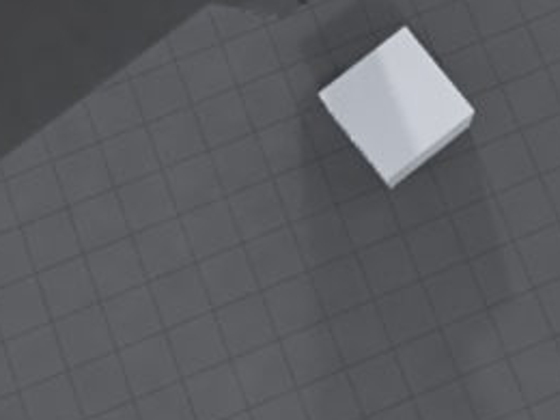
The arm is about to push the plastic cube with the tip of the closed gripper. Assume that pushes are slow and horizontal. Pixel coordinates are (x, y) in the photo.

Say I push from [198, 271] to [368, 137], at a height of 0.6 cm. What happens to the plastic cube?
It slides along with almost no turn.
